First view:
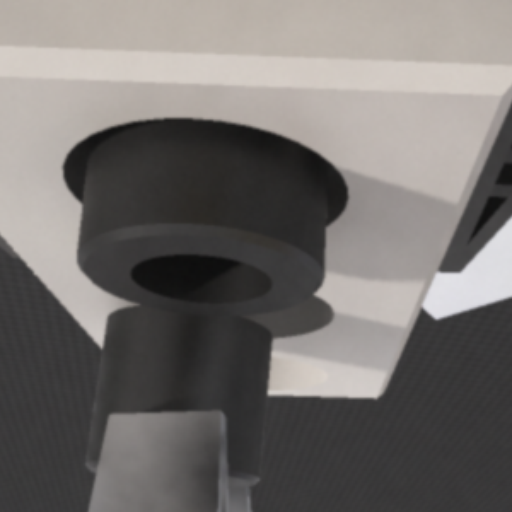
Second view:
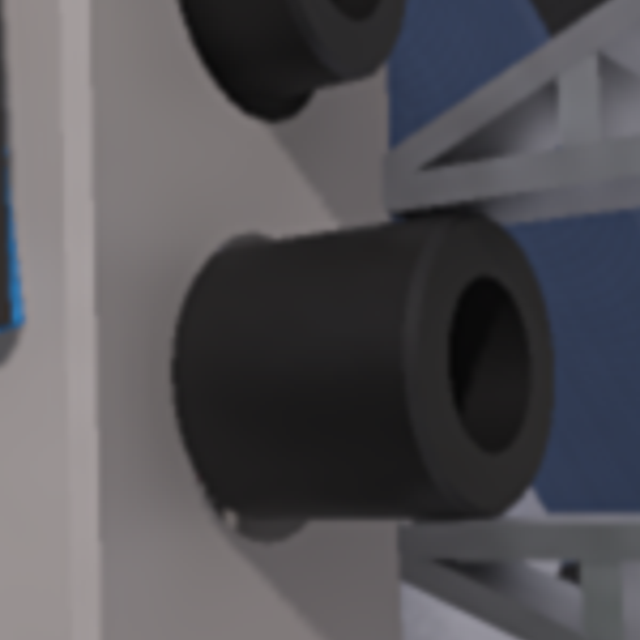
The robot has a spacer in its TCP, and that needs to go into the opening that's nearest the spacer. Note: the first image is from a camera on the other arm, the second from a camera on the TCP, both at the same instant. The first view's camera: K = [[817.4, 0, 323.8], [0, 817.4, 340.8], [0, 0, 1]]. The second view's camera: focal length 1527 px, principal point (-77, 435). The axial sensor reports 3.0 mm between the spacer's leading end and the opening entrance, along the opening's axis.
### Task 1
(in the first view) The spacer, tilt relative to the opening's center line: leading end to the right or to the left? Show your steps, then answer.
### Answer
Leading end at (190, 330)
10 mm back along its center line: (182, 399)
If it were straight, that would be at (185, 399)
The difference has a component of 3.1 px to the left
At about 7.34 px/mm, that's 3.1 / 7.34 = 0.4 mm
Its rear end leans asin(0.4 / 10) = 2° that way, so its leading end points to the right
Answer: right

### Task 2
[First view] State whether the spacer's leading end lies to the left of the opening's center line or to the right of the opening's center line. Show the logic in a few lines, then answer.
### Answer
Leading end at (190, 330), opening at (238, 312)
Gap along the axis ≈ 3.0 mm
Pushed straight in, it lands at (192, 310)
Its miss has a component of 45.5 px to the left
Scale that way ≈ 7.09 px/mm
Offset = 45.5 / 7.09 = 6.4 mm
Answer: left

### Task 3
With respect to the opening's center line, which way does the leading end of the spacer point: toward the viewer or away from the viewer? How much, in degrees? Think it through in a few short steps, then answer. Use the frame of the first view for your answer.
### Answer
Leading end at (190, 330)
10 mm back along its center line: (182, 399)
If it were straight, that would be at (185, 399)
The difference has a component of 0.2 px away from the viewer
At about 1.46 px/mm, that's 0.2 / 1.46 = 0.1 mm
Its rear end leans asin(0.1 / 10) = 1° that way, so its leading end points toward the viewer
Answer: toward, 1°
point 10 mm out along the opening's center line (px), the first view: (234, 380)
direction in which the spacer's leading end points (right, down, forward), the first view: [0.07, -0.96, 0.27]
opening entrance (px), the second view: (265, 388)
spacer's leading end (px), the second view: (255, 381)
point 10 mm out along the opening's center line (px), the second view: (369, 380)
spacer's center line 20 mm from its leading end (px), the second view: (482, 365)
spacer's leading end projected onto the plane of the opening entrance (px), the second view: (225, 384)
